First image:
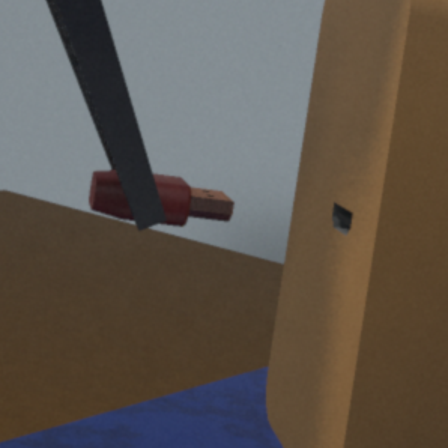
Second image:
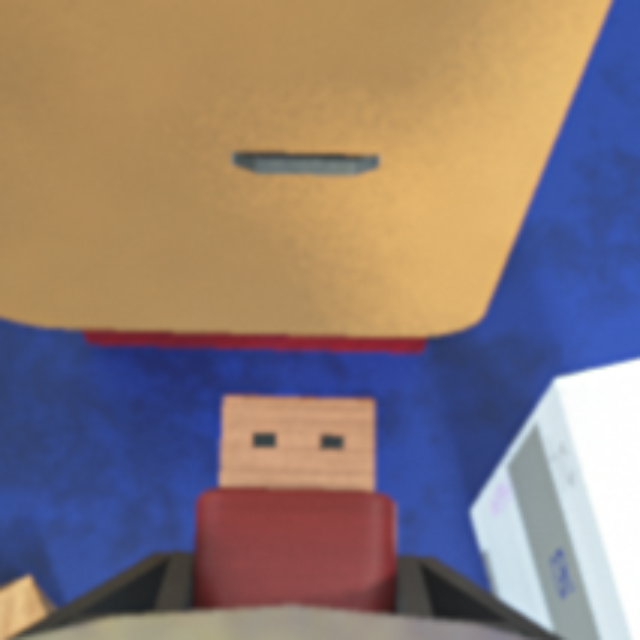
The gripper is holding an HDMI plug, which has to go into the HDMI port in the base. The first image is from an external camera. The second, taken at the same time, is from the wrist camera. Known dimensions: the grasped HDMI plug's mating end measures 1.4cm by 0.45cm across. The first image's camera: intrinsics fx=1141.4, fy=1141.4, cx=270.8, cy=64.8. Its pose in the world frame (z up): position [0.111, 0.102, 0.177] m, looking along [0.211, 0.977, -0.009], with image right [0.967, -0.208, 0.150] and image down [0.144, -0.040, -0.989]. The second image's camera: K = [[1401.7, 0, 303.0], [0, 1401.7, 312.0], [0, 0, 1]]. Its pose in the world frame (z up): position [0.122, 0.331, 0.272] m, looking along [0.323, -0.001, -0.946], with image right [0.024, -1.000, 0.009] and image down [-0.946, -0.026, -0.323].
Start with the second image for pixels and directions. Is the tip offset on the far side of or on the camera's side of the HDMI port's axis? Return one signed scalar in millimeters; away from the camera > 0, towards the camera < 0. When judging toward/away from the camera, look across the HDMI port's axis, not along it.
0
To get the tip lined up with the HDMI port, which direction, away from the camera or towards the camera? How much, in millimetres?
0 mm
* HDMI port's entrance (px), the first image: [341, 219]
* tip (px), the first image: [227, 207]
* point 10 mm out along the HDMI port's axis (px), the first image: [295, 213]
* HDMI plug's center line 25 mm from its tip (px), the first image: [105, 191]
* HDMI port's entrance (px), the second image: [305, 164]
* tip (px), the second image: [299, 402]
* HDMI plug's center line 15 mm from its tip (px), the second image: [294, 562]
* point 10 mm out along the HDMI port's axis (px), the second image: [302, 257]
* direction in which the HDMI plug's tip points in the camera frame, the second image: [0.02, -0.94, 0.33]
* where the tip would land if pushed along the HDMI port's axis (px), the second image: [305, 165]
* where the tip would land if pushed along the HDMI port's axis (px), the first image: [341, 220]
